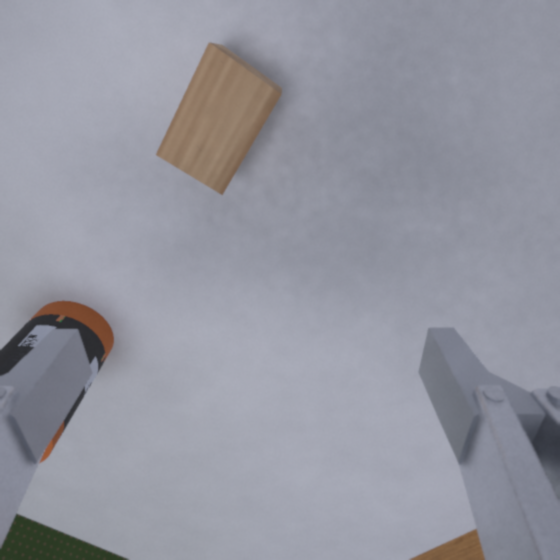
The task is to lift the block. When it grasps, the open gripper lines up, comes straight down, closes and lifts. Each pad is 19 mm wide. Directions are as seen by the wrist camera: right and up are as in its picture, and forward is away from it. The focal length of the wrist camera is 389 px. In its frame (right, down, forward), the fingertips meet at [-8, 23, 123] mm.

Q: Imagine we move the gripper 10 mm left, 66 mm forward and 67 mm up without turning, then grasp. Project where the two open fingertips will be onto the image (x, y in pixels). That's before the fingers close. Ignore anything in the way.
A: [131, 189] and [351, 188]

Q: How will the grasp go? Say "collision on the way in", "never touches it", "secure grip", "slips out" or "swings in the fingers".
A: slips out

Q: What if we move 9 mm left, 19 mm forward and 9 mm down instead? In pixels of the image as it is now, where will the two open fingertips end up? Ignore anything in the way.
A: [87, 366] and [378, 365]

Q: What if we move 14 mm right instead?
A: [128, 352] and [466, 351]

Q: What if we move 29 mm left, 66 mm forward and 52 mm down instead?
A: [94, 434] and [313, 434]
